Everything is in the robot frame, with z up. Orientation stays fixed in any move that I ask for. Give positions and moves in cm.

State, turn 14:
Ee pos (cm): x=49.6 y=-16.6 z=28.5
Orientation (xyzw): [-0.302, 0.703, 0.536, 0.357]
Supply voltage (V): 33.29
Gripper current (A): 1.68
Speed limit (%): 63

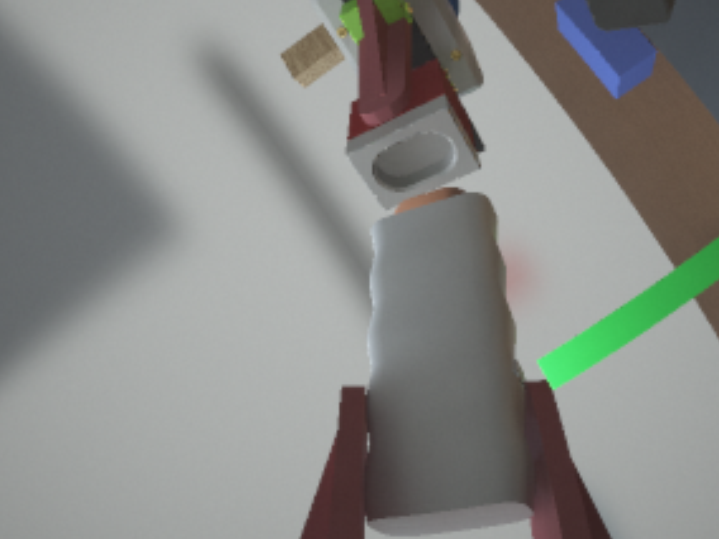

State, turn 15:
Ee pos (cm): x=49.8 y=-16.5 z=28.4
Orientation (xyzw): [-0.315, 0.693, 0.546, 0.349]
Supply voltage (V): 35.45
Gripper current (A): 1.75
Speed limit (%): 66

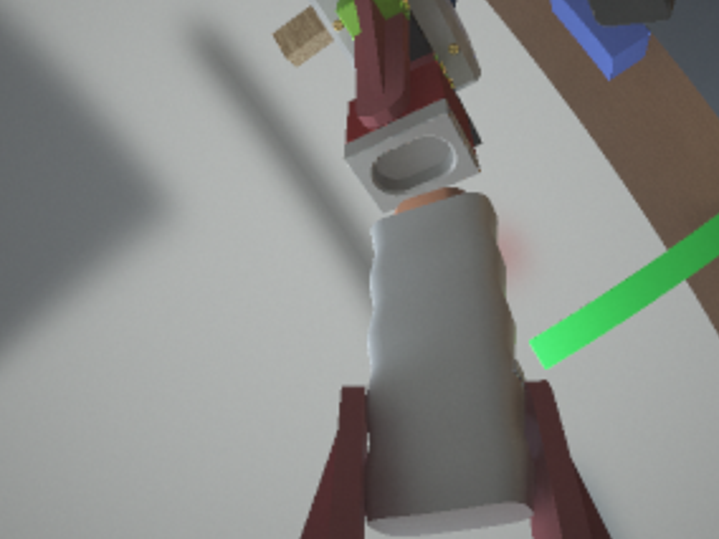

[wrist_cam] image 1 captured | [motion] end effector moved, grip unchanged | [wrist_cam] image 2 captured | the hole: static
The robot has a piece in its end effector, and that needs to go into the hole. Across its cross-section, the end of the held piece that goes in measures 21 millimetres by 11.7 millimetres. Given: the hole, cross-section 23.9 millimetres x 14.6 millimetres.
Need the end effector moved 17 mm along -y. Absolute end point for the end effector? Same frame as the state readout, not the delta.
x=49.8 y=-18.2 z=28.4
